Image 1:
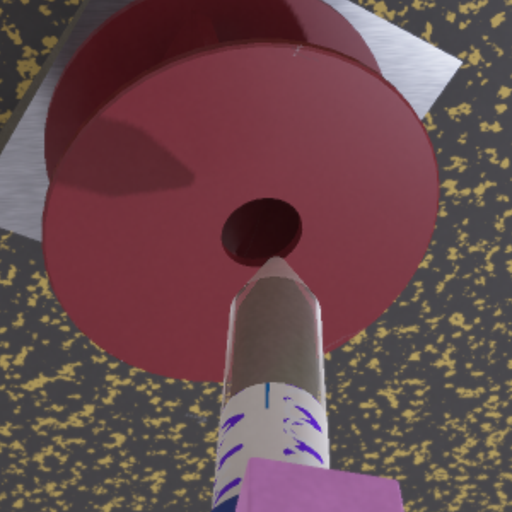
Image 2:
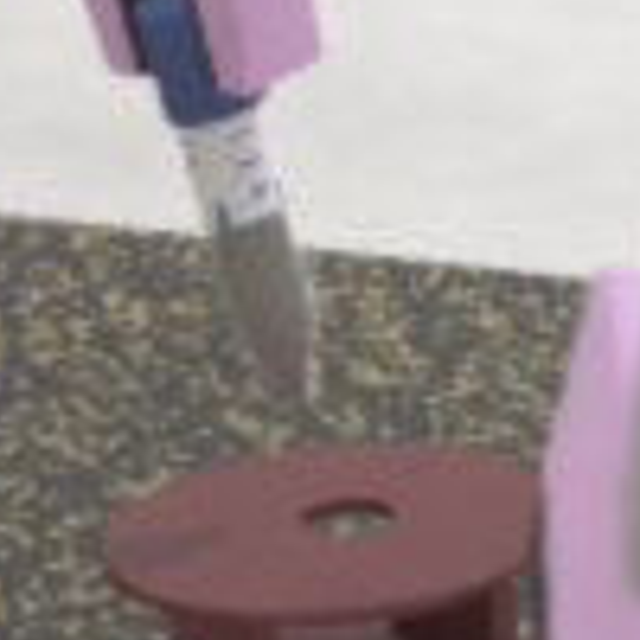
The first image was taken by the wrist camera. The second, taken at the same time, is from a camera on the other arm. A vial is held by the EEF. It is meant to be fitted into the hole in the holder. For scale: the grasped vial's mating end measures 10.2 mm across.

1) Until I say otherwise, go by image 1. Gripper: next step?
Tilt the vial's tail end 11 degrees to the right and 6 degrees away from the viewer, pivoting on its leading end. Move the vial 5.4 mm away from the viewer. Then push it straight in.
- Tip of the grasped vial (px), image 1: (276, 265)
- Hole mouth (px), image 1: (262, 233)
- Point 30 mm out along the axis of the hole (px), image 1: (316, 399)
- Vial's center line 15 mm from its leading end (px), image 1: (274, 350)
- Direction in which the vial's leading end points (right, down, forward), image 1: [0.00, -0.35, 0.94]
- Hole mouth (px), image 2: (346, 515)
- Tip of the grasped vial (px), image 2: (298, 400)
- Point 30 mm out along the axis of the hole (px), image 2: (329, 268)
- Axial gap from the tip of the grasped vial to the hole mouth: 13.7 mm
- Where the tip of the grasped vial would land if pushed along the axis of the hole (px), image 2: (306, 511)
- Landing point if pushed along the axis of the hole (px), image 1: (254, 201)
